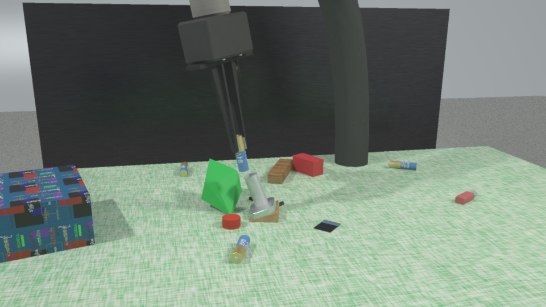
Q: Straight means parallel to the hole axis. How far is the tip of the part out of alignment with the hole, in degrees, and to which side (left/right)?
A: 10 degrees, left
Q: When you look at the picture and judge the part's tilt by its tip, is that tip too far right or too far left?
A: The tip is too far left.
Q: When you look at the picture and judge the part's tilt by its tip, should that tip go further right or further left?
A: The tip should go further right.
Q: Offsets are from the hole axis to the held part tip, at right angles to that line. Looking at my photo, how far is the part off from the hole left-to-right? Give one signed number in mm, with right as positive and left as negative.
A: -6.0 mm
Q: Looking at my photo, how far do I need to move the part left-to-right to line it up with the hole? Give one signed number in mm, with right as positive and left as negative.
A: +6.0 mm
